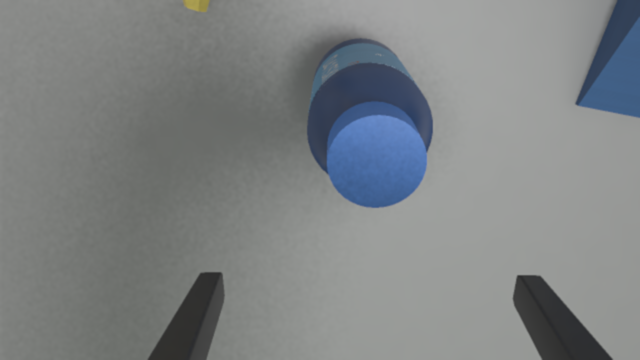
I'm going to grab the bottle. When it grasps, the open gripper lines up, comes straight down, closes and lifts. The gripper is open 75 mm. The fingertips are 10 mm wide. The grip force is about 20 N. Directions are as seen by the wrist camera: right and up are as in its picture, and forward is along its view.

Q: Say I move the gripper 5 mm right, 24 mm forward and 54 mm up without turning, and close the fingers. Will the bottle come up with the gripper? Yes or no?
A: No
